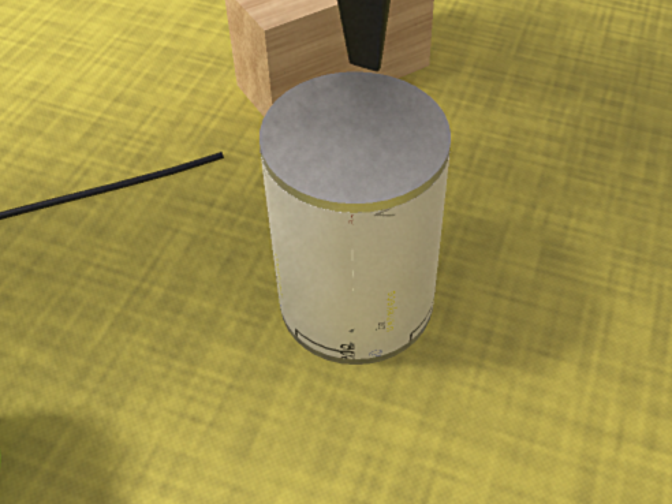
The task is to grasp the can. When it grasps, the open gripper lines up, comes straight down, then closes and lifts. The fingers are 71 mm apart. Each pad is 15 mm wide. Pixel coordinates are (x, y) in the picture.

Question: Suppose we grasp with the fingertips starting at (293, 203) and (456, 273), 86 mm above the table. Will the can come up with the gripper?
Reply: No.
